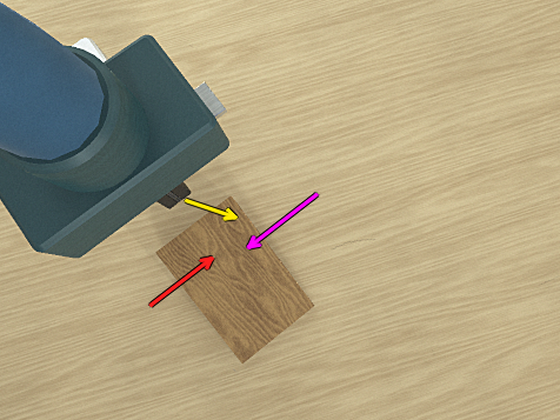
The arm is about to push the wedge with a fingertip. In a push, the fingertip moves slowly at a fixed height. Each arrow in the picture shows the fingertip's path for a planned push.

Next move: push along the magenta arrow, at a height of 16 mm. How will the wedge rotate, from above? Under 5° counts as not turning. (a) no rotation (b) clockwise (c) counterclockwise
a
